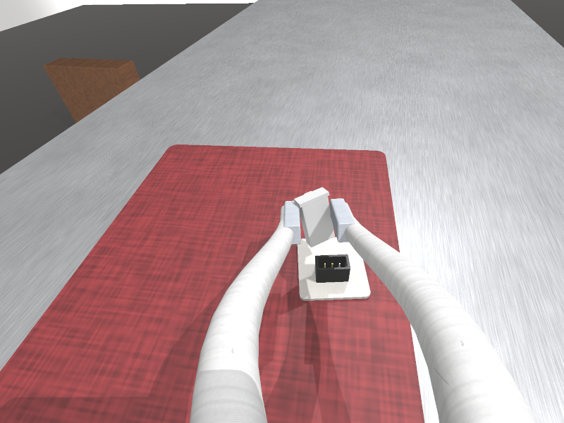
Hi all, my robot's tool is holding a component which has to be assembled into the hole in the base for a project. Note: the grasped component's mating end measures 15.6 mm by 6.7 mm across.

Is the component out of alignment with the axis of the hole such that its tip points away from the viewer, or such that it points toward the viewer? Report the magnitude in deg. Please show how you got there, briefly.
If it were straight, the component would be seen about 41° from end-on
It's seen about 52° from end-on
Its top leans 52 - 41 = 11° away from the viewer, so its tip points toward the viewer
Answer: 11° toward
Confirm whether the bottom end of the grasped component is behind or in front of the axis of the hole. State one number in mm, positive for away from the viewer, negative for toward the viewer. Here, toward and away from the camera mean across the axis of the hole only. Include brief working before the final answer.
Tip at [320, 239], hole at [332, 262]
Gap along the axis ≈ 9.5 mm
Pushed straight in, it lands at [320, 249]
Its miss has a component of 11.2 px away from the viewer
Scale that way ≈ 1.37 px/mm
Offset = 11.2 / 1.37 = 8.2 mm
Answer: 8.2
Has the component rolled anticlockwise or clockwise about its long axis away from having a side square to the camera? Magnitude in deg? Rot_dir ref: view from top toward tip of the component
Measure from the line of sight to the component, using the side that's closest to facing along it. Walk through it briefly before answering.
Across its tip, its midline runs from [308, 244] to [332, 234]
Square to the camera, that would run from [307, 242] to [334, 236]
So it's rolled about 21° anticlockwise
Answer: 21° anticlockwise
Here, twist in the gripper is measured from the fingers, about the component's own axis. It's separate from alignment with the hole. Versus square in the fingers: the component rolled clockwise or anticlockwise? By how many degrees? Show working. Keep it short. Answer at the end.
Across its tip, its midline runs from [308, 244] to [332, 234]
Square in the fingers, that would run from [307, 241] to [334, 237]
So it's rolled about 23° anticlockwise
Answer: 23° anticlockwise
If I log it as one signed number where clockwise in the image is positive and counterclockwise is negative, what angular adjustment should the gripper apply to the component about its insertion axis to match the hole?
24°
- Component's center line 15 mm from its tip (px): [316, 218]
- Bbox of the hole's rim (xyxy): [317, 256, 347, 268]
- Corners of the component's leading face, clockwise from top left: [306, 242], [329, 231], [335, 236], [311, 248]
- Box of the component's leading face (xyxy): [306, 231, 335, 248]
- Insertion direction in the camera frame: [0.06, 0.71, 0.70]
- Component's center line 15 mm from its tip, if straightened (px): [321, 221]
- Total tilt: 15°
